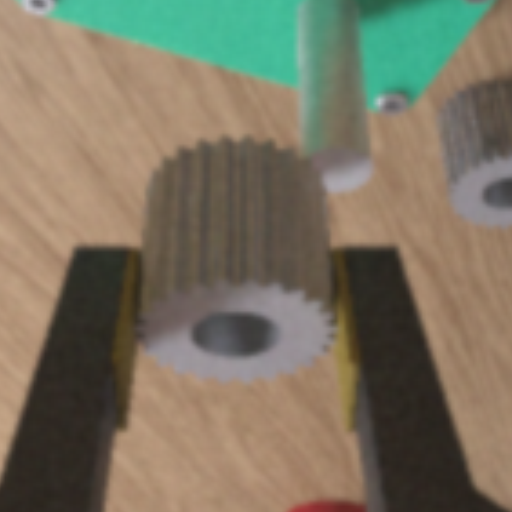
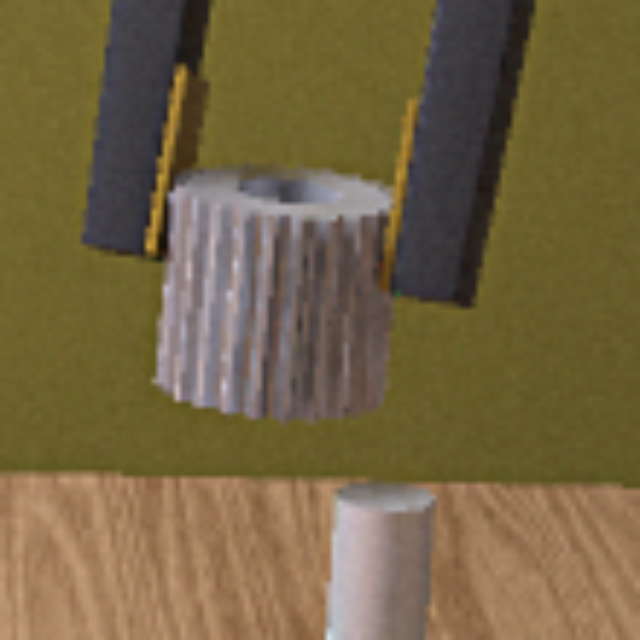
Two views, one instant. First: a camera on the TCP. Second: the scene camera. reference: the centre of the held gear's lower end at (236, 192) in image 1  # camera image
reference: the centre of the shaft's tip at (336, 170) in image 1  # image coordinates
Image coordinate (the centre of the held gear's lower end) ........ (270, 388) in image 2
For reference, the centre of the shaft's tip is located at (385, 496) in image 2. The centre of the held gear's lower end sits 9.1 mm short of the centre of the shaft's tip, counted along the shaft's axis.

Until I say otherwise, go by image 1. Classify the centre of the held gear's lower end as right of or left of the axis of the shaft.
left
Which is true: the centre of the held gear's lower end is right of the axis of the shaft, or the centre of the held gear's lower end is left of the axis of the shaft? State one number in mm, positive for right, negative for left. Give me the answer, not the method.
-15.4
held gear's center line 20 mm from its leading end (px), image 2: (286, 217)
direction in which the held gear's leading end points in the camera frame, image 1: [0.00, -0.70, 0.72]
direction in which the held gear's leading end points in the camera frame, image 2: [-0.09, 1.00, 0.03]
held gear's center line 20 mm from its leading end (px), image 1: (236, 314)
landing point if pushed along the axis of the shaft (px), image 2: (265, 466)
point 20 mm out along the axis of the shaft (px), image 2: (395, 321)
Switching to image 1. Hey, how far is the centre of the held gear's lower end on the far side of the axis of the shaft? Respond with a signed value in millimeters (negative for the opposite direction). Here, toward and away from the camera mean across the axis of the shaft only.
-6.2
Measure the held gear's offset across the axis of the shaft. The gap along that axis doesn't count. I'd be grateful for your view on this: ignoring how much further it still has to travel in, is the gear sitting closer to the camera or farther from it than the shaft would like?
closer
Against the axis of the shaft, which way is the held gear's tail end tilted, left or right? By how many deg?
right, 2 degrees
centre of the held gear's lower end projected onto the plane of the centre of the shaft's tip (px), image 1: (238, 145)
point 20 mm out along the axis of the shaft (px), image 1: (342, 280)
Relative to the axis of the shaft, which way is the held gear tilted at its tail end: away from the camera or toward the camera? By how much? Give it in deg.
0 degrees
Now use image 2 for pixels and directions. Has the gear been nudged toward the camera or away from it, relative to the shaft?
Away from it
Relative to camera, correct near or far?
Near
